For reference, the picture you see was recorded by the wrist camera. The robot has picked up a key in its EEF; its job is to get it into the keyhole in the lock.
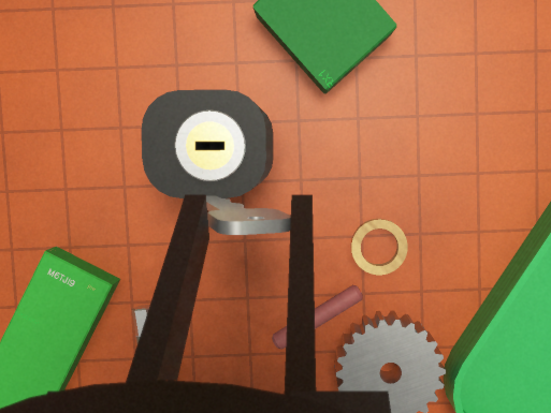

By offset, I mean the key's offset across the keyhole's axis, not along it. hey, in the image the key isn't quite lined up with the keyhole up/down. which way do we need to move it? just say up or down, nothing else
up

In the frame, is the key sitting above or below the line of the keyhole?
Below

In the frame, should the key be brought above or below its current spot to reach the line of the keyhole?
Above

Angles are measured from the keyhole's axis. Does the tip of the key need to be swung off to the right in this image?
Yes.

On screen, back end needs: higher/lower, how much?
Higher, 4°

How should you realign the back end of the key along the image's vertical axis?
Tilt it up
